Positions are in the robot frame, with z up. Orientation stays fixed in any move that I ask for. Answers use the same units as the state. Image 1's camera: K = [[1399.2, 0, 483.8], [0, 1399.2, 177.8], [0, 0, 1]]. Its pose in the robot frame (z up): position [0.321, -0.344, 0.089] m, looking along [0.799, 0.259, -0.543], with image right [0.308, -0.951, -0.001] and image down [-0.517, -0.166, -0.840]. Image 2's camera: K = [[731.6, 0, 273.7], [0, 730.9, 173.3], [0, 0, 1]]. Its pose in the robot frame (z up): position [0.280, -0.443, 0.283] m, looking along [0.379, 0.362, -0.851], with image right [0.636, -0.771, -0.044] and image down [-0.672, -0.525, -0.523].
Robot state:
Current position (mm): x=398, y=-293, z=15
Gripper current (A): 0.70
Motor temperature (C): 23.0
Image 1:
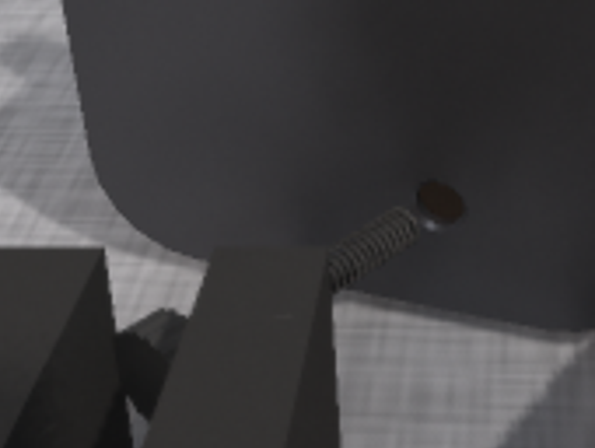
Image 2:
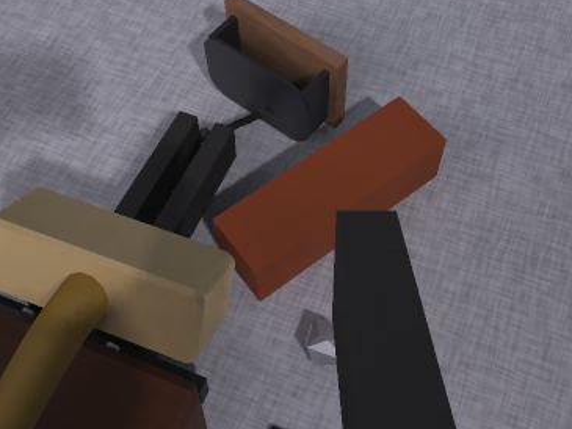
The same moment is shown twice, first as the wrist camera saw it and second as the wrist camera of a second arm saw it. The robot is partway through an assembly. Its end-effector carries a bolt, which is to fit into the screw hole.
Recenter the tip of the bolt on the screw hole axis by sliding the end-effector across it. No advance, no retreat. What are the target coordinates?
x=398, y=-295, z=15

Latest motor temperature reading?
23.0 C
